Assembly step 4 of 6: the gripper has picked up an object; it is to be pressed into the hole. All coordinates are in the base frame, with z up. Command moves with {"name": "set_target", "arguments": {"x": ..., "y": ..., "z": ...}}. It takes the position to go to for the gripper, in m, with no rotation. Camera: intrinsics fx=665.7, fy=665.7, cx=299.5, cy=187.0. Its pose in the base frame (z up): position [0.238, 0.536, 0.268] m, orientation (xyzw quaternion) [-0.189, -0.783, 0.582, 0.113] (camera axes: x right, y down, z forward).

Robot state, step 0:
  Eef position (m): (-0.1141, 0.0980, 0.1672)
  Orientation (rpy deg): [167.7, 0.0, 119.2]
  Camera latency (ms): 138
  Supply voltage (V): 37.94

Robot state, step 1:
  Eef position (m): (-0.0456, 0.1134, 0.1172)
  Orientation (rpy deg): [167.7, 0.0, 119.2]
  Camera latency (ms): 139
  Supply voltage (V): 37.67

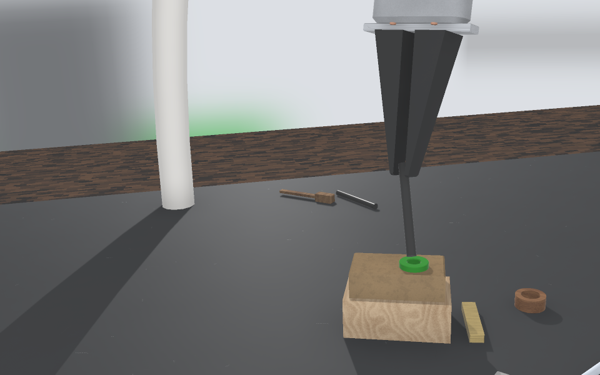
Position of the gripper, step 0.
(-0.1141, 0.0980, 0.1672)
